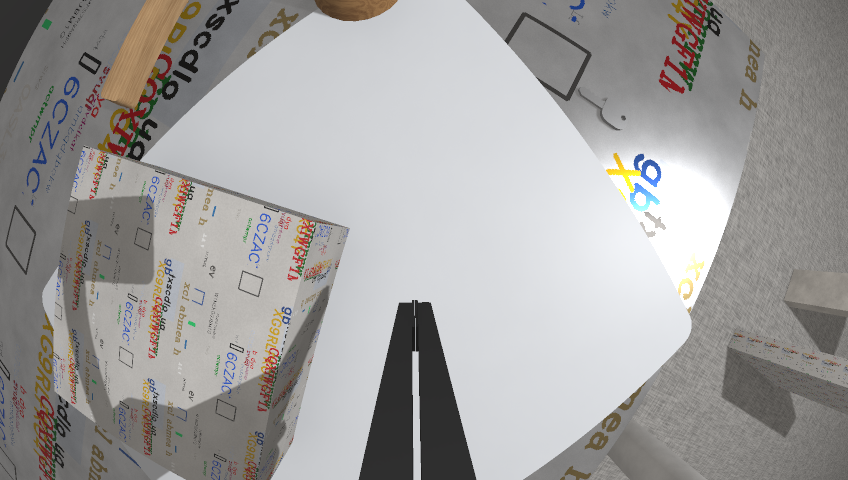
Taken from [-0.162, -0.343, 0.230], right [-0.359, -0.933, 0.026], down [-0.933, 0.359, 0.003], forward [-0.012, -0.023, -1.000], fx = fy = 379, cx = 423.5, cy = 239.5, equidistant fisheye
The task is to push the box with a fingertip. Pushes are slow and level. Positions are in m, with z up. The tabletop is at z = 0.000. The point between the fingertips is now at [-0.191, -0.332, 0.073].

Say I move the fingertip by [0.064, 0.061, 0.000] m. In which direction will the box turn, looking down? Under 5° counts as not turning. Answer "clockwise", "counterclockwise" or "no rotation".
counterclockwise

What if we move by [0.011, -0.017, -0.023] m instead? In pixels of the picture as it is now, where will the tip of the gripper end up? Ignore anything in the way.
[440, 269]

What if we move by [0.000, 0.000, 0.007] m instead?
[414, 316]

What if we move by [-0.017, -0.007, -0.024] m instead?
[440, 329]
